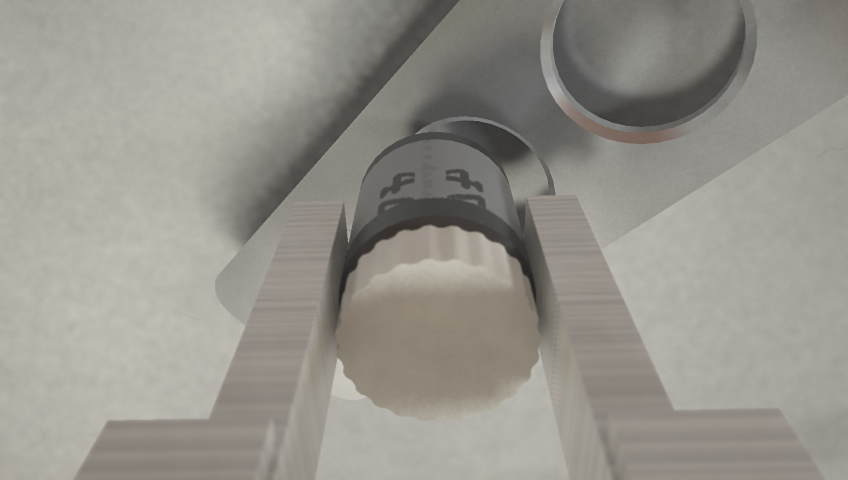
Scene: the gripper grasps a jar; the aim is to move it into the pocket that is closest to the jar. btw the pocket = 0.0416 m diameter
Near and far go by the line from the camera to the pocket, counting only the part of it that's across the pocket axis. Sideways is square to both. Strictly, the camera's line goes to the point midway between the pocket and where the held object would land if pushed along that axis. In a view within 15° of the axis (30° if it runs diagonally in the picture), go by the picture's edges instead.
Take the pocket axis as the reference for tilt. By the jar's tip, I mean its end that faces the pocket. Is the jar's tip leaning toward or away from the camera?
It's leaning away from the camera.
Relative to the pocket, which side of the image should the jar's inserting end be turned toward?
Right
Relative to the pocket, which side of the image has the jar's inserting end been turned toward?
Left
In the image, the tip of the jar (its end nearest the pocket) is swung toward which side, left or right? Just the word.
left
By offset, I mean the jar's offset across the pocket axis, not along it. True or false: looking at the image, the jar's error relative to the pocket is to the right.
False
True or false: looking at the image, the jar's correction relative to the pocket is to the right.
True
